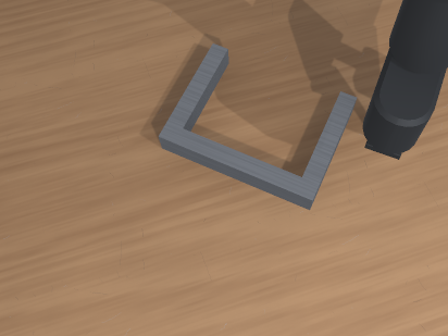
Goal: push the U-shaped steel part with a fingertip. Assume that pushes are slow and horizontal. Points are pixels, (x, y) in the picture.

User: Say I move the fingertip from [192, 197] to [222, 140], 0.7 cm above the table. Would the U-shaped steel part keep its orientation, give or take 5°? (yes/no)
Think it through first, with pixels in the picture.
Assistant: In the picture, it goes mostly up.
The center of mass is at [252, 137].
The push's line passes left of the center of mass.
Pushing up, left of the center of mass, turns it clockwise.
Answer: no
